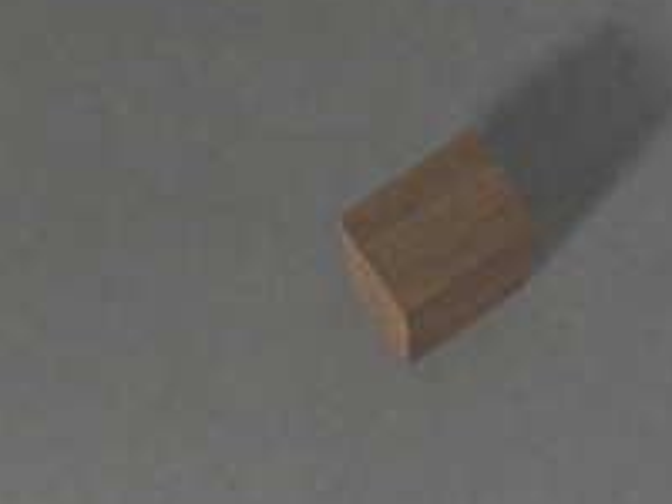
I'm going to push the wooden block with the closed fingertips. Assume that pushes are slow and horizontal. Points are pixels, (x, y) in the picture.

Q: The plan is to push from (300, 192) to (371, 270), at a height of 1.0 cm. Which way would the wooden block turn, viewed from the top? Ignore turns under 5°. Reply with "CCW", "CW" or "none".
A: CCW
